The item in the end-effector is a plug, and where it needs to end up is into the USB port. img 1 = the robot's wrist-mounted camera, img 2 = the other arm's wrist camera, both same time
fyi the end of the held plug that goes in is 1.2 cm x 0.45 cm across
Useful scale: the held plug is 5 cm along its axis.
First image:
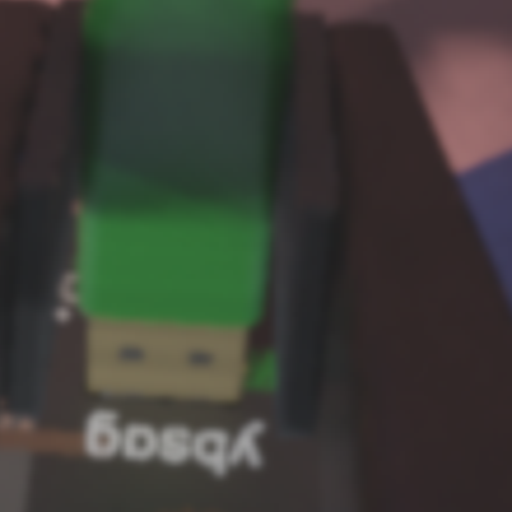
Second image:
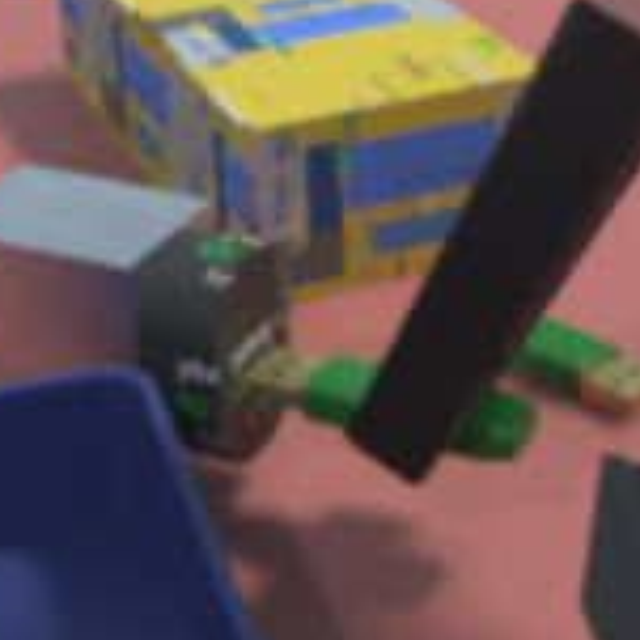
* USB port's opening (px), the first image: (165, 374)
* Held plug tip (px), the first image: (165, 373)
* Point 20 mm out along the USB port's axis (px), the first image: (177, 221)
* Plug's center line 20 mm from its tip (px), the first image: (176, 220)
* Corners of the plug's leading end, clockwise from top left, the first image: (92, 343), (241, 354), (239, 403), (87, 392)
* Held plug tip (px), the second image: (257, 371)
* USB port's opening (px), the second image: (256, 371)
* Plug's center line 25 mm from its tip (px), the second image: (386, 401)
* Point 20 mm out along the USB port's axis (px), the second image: (358, 395)
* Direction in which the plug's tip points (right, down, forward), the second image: [-0.88, -0.17, 0.45]
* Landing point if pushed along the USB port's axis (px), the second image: (256, 371)
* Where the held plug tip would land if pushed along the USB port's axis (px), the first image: (165, 374)
